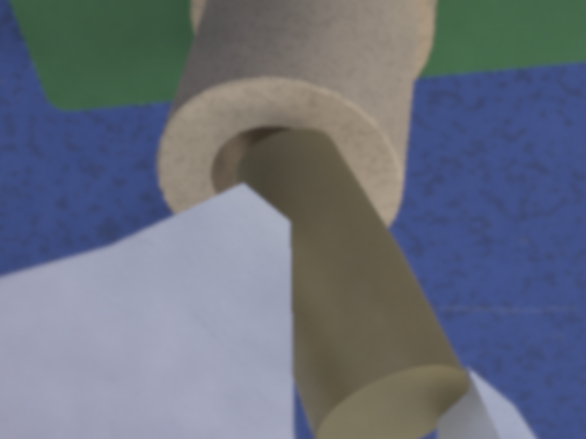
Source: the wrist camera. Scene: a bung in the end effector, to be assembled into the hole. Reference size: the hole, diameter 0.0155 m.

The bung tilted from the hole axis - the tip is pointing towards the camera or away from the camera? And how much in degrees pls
9° towards
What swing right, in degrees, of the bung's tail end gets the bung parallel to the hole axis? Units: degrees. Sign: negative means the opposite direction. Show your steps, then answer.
Tip at [285, 165]
30 mm back along its center line: [387, 400]
If it were straight, that would be at [241, 372]
The difference has a component of 151.8 px right
At about 10.77 px/mm, that's 151.8 / 10.77 = 14.1 mm
Its tail end leans asin(14.1 / 30) = 28° that way, so its tip points left
=> -28
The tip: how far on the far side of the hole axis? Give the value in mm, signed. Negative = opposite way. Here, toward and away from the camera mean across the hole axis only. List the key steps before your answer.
Tip at [285, 165], hole at [278, 180]
Gap along the axis ≈ 4.3 mm
Pushed straight in, it lands at [290, 140]
Its miss has a component of 41.6 px towards the camera
Scale that way ≈ 6.94 px/mm
Offset = 41.6 / 6.94 = 6.0 mm
=> -6.0
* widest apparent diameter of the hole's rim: 137 px
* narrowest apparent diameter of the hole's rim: 104 px
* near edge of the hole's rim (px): [289, 127]
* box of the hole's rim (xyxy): [211, 125, 346, 232]
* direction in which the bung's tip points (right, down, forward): [-0.36, -0.71, 0.61]
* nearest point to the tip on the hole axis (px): [273, 205]
